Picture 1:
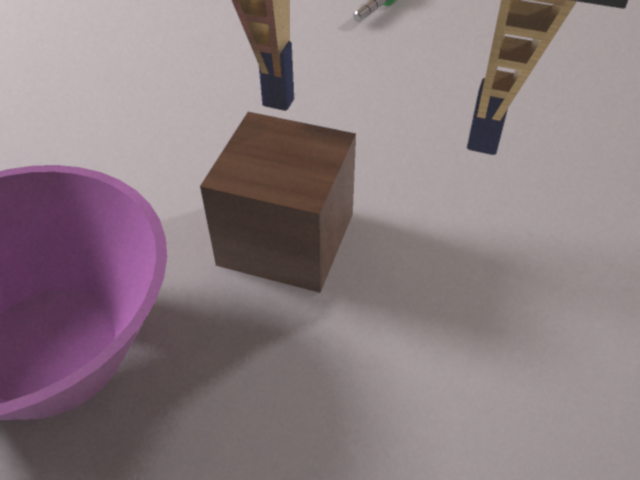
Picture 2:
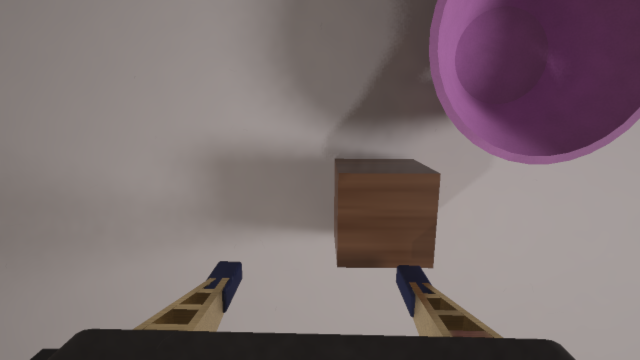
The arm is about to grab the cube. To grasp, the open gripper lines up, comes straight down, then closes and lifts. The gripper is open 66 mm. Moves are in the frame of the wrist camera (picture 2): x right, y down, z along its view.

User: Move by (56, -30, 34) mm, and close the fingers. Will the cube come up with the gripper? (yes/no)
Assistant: no
